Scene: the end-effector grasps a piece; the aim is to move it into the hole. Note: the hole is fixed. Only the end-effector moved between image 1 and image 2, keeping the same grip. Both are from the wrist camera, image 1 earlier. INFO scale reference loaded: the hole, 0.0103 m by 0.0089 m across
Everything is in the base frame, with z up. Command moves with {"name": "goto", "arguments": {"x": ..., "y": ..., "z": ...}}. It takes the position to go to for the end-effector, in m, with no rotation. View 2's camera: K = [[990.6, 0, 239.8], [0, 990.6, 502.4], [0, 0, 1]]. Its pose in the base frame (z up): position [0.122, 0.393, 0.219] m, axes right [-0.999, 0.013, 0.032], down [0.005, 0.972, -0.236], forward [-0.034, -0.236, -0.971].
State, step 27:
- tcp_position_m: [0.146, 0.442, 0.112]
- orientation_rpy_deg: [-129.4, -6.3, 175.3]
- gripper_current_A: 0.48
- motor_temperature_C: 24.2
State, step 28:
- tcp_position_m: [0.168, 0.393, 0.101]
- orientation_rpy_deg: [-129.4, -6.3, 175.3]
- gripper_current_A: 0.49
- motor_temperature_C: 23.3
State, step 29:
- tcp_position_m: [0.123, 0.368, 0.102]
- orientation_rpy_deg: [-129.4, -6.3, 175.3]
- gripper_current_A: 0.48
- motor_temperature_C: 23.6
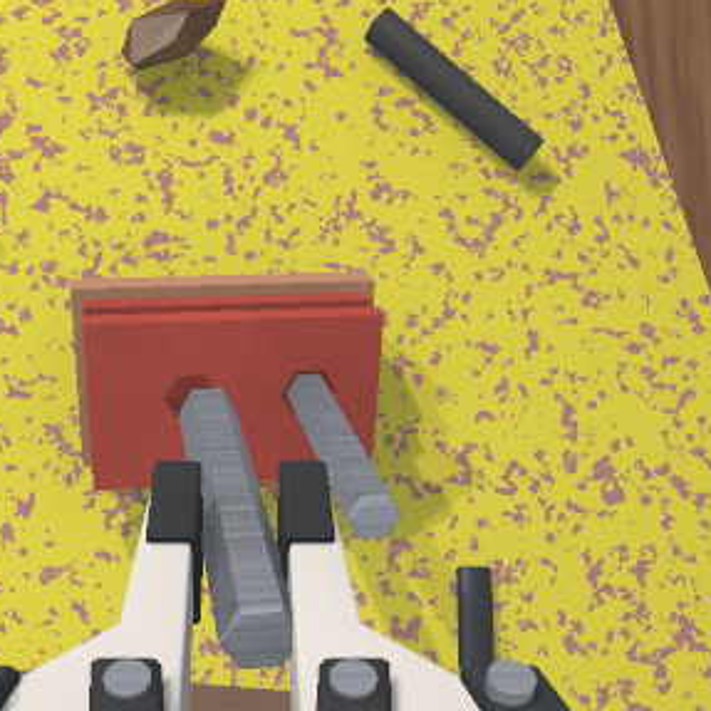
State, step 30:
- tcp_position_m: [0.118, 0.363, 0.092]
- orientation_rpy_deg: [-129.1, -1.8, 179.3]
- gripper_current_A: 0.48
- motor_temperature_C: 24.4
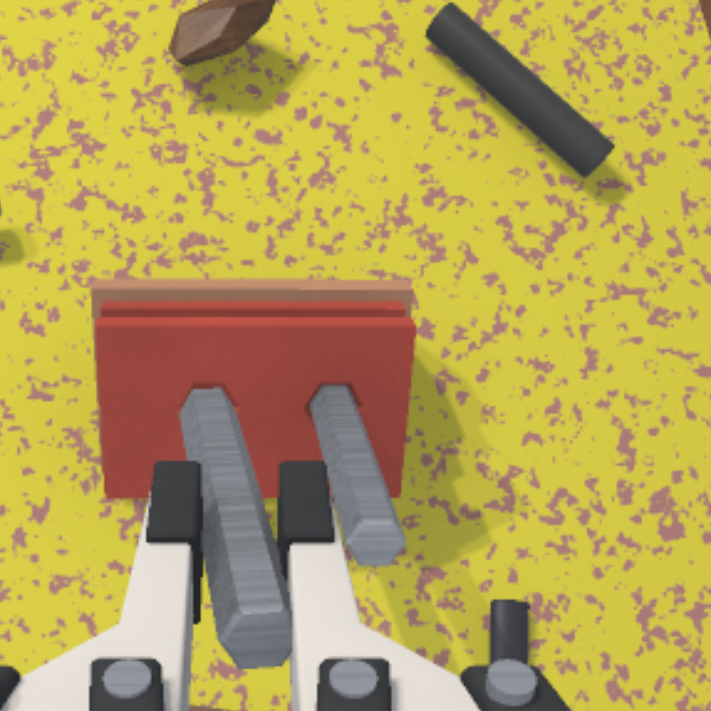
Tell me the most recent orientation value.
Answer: [-129.1, -1.8, 179.3]
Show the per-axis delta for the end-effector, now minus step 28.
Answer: [-0.050, -0.030, -0.009]
